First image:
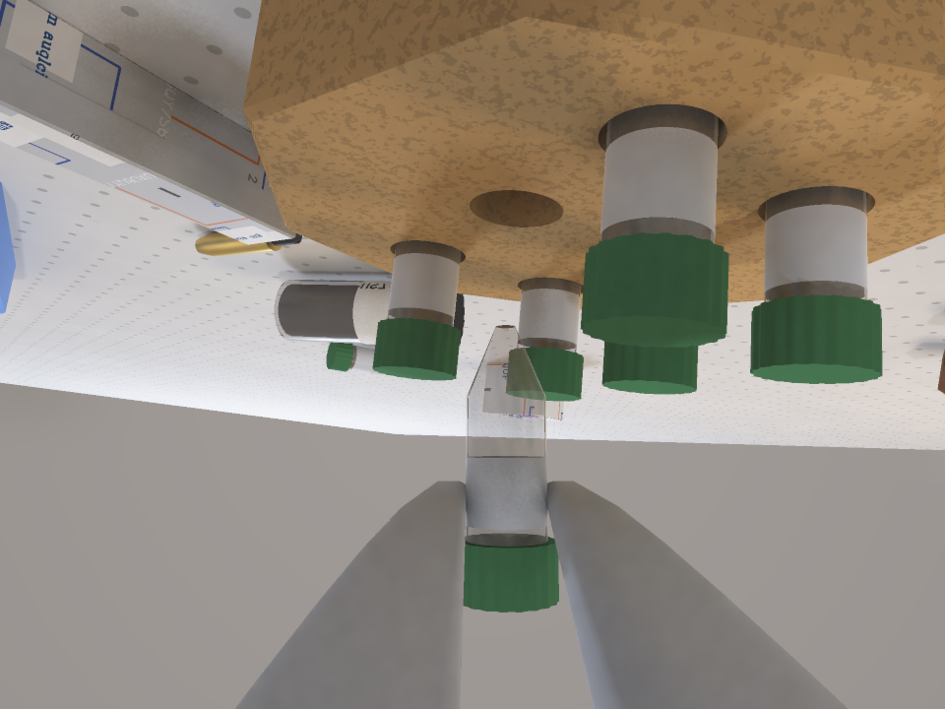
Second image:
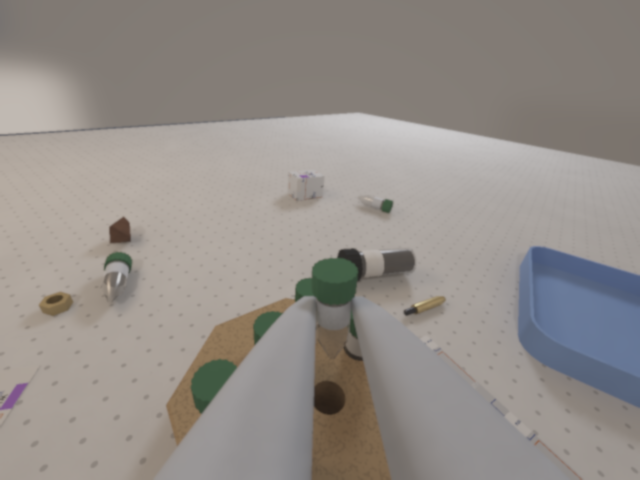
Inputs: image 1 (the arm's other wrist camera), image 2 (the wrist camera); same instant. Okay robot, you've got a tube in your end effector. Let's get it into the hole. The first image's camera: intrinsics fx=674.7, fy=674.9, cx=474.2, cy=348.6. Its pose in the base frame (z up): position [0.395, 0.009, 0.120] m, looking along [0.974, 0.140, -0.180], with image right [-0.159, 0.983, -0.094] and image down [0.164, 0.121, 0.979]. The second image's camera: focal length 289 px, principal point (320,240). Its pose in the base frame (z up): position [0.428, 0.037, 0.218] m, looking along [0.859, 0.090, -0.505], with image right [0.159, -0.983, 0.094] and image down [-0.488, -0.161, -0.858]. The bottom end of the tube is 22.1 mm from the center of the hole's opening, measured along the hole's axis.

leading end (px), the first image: (505,326)
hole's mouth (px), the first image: (516,209)
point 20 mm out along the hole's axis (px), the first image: (507,306)
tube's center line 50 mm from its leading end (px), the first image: (507,577)
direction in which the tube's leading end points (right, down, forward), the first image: [0.00, -0.99, 0.13]
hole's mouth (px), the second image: (328,396)
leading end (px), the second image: (332,356)
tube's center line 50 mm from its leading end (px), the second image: (334,277)
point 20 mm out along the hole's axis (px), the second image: (332,373)
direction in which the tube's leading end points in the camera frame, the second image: [0.00, 0.89, 0.46]
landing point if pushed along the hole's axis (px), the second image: (327,382)
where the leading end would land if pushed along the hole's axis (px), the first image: (514,225)

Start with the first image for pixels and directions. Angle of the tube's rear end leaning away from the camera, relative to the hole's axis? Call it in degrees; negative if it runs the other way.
3

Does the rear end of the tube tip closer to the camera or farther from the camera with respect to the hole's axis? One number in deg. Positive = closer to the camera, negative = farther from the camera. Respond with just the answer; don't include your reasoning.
-3

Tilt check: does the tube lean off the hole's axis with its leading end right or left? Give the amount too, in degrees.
left, 5 deg

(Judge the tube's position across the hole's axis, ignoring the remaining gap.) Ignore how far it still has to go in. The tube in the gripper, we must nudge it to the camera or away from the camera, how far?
To the camera, 8.6 mm.

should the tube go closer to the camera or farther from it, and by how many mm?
closer to the camera, 8.6 mm

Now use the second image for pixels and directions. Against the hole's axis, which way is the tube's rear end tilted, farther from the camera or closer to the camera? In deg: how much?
farther, 2 deg

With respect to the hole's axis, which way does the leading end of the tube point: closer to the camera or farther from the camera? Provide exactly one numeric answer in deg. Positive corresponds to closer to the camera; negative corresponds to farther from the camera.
2

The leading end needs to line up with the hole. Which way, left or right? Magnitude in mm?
right, 1.8 mm

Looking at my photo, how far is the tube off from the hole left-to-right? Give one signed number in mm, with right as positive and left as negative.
-1.8 mm
